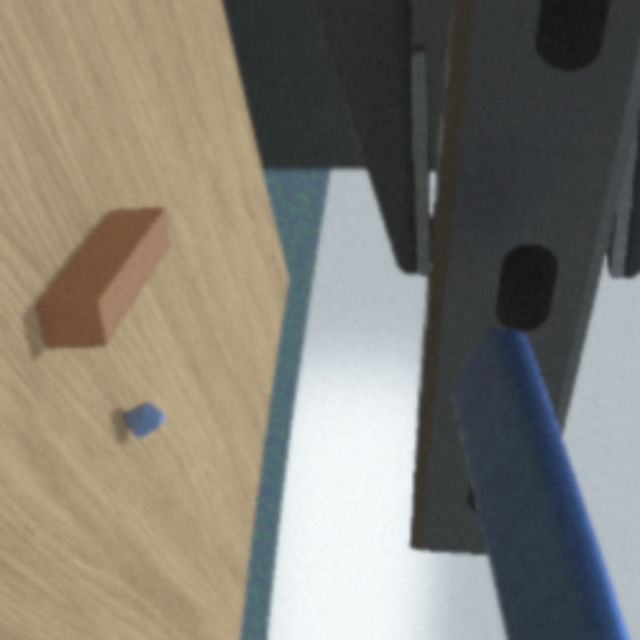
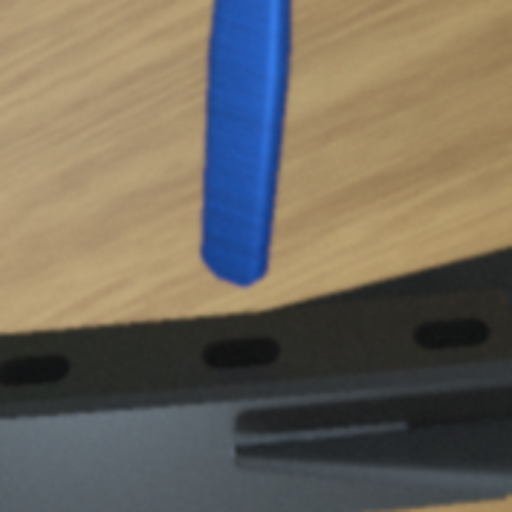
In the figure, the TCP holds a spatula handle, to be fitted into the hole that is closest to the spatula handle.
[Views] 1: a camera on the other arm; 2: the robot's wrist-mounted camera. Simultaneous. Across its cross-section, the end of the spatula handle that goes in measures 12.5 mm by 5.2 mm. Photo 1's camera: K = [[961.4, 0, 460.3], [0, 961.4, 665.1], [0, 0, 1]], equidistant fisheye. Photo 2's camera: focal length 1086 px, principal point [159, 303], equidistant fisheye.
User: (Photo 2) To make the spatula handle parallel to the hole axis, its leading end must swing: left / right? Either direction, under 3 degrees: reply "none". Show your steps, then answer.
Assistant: Leading end at [232, 276]
50 mm back along its center line: [249, 57]
If it were straight, that would be at [201, 32]
The difference has a component of 42.8 px right
At about 6.87 px/mm, that's 42.8 / 6.87 = 6.2 mm
Its back end leans asin(6.2 / 50) = 7° that way, so its leading end points left
=> Right
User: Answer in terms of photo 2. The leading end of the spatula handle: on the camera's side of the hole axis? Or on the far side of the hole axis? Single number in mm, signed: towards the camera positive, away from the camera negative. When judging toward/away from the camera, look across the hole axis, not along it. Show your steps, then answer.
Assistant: Photo 2: leading end at [232, 276], hole at [241, 352]
Photo 1: leading end at [484, 352], hole at [526, 289]
Let g be the gap along the axis, d the offset away from photo 2's camera, and s the offset to the right in photo 2
s ≈ 0.1 mm
In photo 2 it looks 13.5 mm out along the axis: 0.68 g + 0.73 d = 13.5
In photo 1 it looks -5.5 mm across the axis (right is positive): -0.99 d + 0.14 s = -5.5
Solving: g = 13.9 mm, d = 5.6 mm
=> -5.6
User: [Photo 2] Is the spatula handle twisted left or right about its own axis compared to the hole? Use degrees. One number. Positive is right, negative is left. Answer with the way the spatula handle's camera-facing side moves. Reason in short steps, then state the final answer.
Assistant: Across its leading end, its midline runs from [213, 269] to [252, 283]
Matched to the hole, that would run from [211, 276] to [253, 276]
So it's rolled about 26° left
=> -26
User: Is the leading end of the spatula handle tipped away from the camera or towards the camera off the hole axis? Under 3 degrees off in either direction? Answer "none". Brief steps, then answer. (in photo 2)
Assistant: Leading end at [232, 276]
50 mm back along its center line: [249, 57]
If it were straight, that would be at [201, 32]
The difference has a component of 25.1 px towards the camera
At about 3.53 px/mm, that's 25.1 / 3.53 = 7.1 mm
Its back end leans asin(7.1 / 50) = 8° that way, so its leading end points away from the camera
=> Away
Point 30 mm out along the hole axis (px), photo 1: [536, 451]
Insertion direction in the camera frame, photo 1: [0.01, -0.85, 0.52]
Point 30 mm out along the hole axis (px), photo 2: [226, 228]
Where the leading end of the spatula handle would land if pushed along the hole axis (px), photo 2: [239, 330]
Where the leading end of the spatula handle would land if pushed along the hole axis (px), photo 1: [483, 286]
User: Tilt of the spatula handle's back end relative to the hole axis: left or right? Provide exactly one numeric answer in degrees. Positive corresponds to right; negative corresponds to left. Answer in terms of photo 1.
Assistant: 9
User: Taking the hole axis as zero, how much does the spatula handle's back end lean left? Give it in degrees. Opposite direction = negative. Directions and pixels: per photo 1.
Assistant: -9
